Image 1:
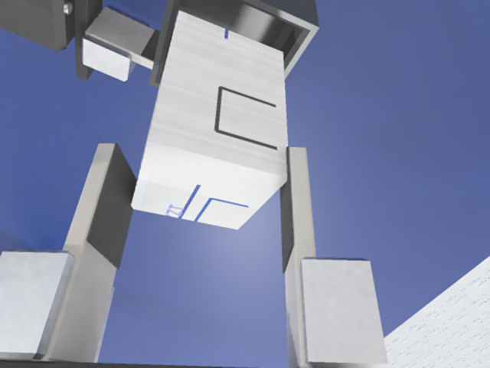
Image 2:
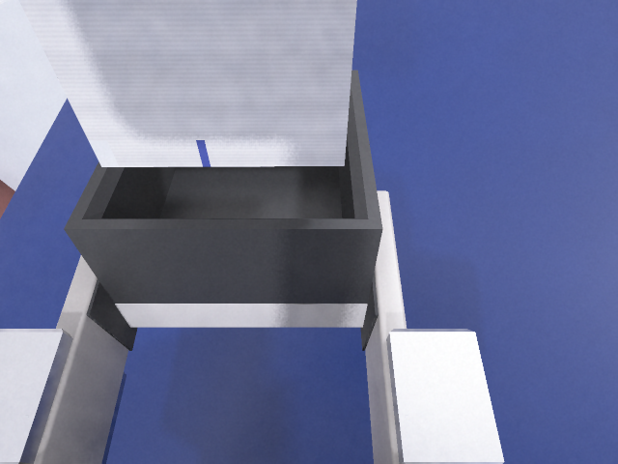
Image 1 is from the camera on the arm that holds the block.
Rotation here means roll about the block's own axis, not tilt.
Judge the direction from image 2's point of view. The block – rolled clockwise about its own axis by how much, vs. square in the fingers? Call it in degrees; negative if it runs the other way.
23.2
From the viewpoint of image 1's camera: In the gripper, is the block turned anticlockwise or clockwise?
Clockwise
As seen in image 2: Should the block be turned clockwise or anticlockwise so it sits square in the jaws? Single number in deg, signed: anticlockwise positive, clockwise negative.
23.2
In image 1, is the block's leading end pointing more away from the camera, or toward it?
Away
